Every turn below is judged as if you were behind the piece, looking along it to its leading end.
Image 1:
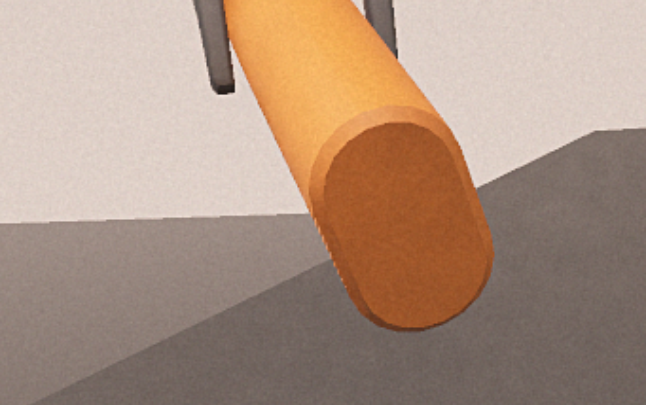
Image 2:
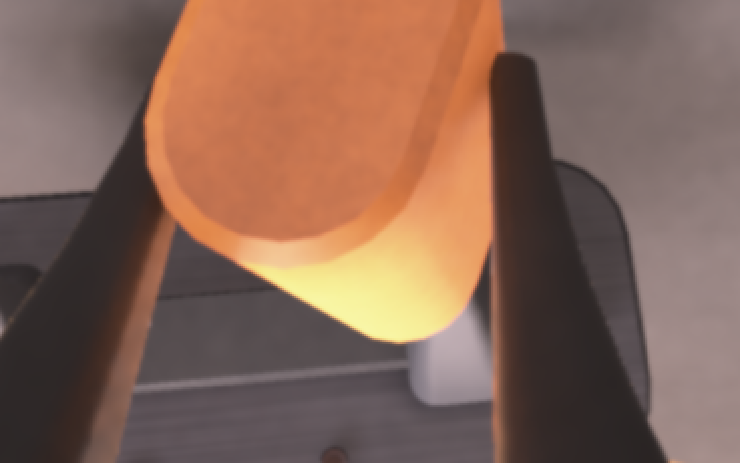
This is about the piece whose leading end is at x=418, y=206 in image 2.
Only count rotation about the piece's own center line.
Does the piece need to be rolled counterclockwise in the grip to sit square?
yes
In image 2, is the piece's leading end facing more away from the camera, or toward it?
away
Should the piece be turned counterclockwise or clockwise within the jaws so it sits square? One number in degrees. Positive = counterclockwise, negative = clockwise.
17
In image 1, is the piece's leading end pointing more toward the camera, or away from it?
toward
